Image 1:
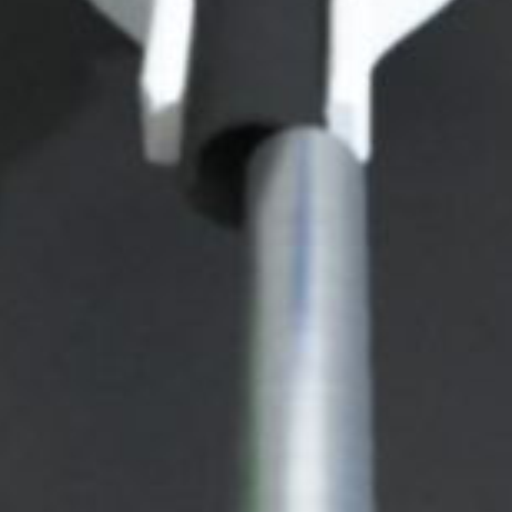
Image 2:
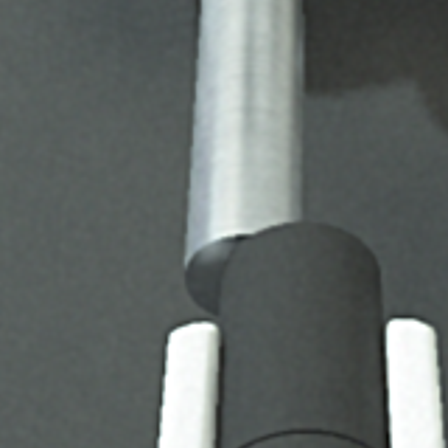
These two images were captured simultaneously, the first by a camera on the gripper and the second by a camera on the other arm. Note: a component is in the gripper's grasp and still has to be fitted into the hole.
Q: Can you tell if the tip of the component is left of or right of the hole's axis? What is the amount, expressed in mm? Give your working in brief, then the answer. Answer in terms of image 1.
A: Tip at (306, 176), hole at (253, 174)
Gap along the axis ≈ 0.2 mm
Pushed straight in, it lands at (306, 175)
Its miss has a component of 52.5 px right
Scale that way ≈ 10.51 px/mm
Offset = 52.5 / 10.51 = 5.0 mm
So: Right, 5.0 mm
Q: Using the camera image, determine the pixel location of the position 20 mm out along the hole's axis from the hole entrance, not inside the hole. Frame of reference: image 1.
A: (246, 308)
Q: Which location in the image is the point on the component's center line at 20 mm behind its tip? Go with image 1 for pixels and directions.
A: (304, 310)
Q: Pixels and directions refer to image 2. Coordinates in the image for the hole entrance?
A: (301, 277)
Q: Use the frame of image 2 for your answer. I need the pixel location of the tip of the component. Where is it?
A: (246, 278)
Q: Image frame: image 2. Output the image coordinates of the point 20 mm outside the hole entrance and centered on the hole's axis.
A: (299, 132)
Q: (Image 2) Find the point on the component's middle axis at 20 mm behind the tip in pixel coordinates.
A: (249, 134)
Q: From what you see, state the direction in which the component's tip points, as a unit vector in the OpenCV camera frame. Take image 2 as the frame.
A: [0.04, 0.61, -0.80]
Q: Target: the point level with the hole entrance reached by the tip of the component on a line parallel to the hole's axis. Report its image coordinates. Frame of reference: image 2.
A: (245, 280)
